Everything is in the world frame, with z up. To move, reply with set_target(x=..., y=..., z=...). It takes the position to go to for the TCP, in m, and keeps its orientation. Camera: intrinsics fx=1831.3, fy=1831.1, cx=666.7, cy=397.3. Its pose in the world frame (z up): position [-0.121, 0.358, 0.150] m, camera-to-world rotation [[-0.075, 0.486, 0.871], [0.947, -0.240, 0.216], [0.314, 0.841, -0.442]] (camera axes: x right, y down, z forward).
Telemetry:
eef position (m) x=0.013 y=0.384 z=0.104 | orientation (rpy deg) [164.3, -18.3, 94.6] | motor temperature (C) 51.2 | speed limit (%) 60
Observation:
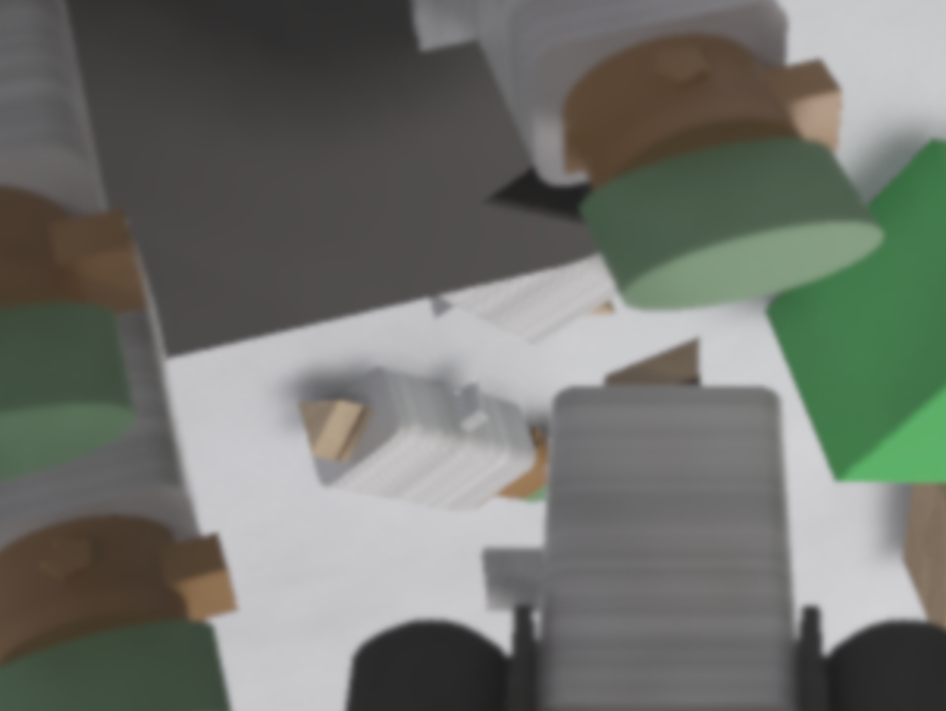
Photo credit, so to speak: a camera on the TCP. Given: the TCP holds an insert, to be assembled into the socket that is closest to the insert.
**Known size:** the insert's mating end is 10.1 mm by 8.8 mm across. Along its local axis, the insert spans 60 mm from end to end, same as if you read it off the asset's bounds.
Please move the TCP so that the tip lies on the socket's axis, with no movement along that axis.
set_target(x=0.013, y=0.382, z=0.104)
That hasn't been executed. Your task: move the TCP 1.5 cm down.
set_target(x=0.013, y=0.384, z=0.089)
